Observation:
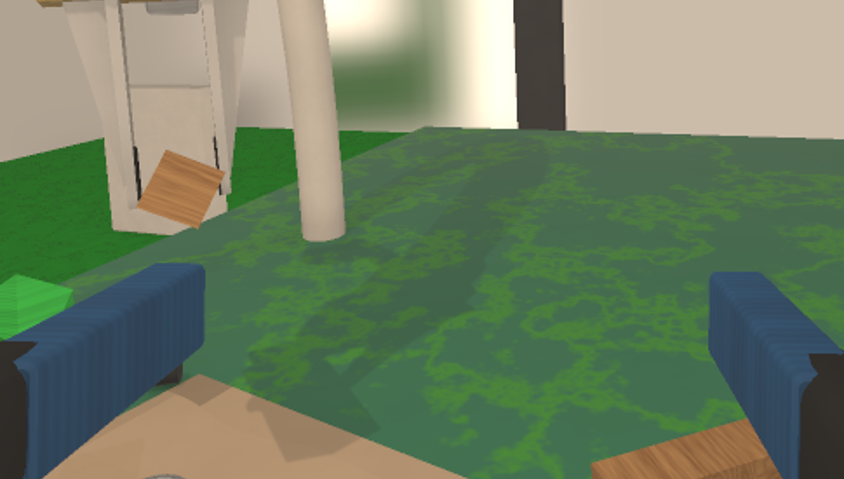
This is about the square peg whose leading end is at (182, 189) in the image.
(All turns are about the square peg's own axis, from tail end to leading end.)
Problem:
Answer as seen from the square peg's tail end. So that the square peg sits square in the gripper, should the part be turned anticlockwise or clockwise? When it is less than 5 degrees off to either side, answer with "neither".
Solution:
clockwise
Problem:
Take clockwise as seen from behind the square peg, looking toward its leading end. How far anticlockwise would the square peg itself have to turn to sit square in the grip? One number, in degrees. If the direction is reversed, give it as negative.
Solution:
-31
